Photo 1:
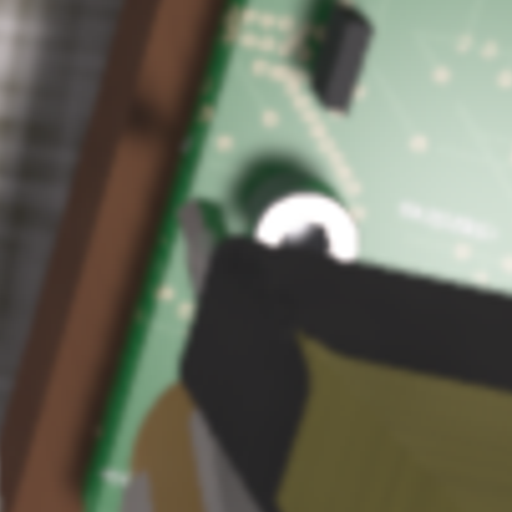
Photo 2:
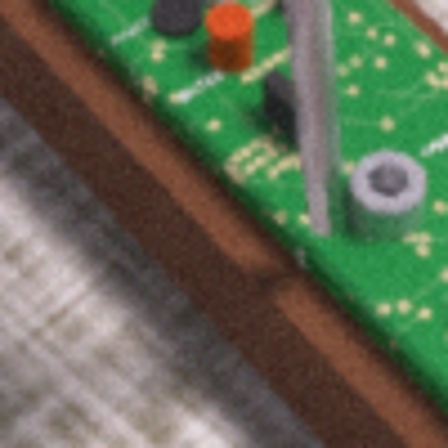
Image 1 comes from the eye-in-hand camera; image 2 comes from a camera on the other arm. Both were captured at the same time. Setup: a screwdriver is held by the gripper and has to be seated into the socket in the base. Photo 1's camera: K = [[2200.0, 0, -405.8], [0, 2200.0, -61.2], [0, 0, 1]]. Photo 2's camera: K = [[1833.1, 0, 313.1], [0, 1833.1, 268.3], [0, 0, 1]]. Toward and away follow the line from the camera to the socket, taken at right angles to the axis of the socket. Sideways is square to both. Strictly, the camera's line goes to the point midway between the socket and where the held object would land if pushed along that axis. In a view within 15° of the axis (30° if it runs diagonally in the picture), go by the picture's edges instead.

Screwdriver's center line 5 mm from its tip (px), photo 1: [206, 236]
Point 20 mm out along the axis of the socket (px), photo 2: [395, 60]
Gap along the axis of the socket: 0 mm

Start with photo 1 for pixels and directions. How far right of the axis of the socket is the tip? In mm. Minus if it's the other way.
-7

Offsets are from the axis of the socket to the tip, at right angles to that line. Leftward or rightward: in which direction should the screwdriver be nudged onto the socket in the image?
Rightward
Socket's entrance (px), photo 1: [306, 242]
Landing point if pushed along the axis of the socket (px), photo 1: [201, 216]
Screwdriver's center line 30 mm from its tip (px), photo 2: [310, 42]

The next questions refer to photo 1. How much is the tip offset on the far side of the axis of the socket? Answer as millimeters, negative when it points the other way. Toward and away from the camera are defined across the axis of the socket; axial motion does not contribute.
-5

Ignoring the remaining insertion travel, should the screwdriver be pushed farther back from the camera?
Yes.
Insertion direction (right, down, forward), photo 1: [0.15, -0.20, 0.97]
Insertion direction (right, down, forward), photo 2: [0.00, 0.53, 0.85]
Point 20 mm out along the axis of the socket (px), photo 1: [353, 334]
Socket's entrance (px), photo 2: [388, 179]
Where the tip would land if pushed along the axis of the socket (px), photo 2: [326, 223]
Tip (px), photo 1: [202, 217]
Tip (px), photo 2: [326, 222]

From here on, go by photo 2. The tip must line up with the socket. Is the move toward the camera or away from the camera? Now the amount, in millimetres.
Away, 6 mm

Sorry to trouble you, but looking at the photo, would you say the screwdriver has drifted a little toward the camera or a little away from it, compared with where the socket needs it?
toward
